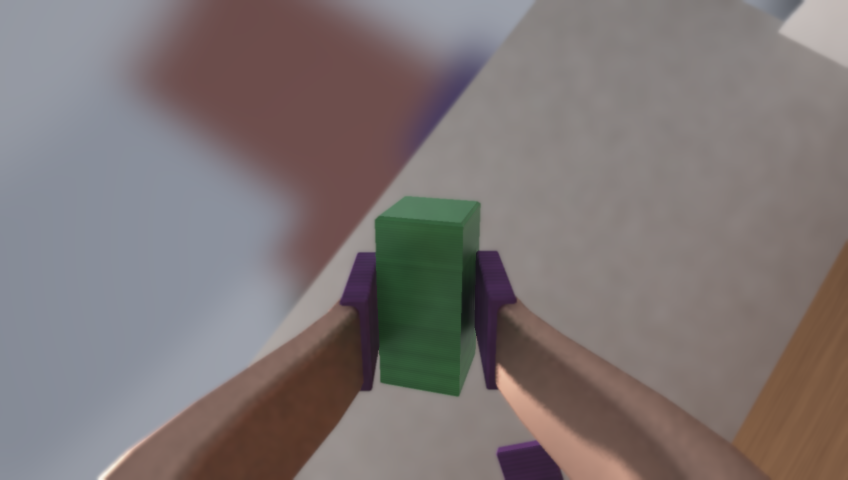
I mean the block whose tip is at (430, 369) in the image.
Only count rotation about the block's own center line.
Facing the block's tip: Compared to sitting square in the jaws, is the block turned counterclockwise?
yes

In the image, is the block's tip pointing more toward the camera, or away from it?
away
